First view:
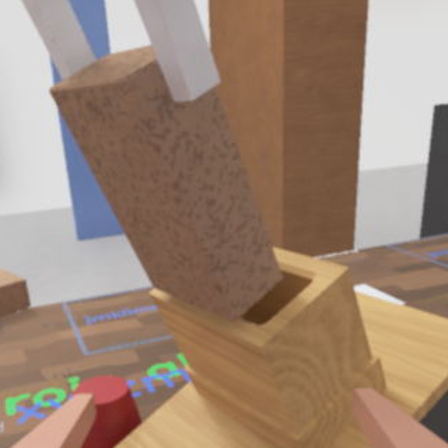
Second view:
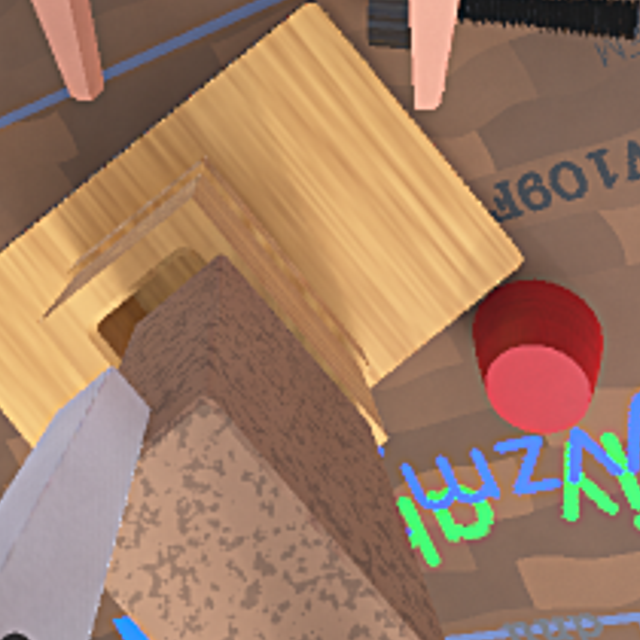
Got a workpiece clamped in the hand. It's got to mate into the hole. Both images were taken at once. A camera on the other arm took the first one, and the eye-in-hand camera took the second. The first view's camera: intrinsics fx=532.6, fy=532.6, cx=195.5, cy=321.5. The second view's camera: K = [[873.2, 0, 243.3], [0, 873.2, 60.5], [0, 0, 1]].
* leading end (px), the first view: [214, 283]
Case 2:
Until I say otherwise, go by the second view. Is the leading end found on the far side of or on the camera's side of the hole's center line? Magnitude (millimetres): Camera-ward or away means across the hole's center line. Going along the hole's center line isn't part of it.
camera's side, 3 mm
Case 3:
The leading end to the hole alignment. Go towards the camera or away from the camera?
away
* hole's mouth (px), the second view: [213, 381]
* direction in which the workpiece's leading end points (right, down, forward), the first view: [0.37, 0.74, 0.56]
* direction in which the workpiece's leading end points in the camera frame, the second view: [0.00, 0.00, 1.00]
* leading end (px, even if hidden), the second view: [253, 377]
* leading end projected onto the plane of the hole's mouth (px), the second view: [252, 371]
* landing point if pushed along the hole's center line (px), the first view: [217, 291]
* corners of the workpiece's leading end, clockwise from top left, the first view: [155, 288], [197, 253], [282, 279], [234, 321]
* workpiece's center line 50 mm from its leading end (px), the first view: [163, 170]
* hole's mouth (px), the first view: [239, 281]
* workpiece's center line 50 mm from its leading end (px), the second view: [256, 482]
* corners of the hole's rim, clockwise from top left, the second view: [91, 328], [186, 251], [334, 433], [239, 510]
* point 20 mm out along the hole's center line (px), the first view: [222, 240]
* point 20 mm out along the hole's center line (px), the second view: [209, 415]
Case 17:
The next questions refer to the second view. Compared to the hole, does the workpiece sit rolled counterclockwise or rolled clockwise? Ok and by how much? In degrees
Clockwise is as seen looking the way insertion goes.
counterclockwise, 1.4°
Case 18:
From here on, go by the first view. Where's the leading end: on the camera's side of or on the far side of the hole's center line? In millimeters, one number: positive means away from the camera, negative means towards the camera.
-1
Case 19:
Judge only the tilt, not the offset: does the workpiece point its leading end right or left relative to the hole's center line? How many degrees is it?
0.0°
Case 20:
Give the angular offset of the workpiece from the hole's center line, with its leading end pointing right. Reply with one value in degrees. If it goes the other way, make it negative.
0.0
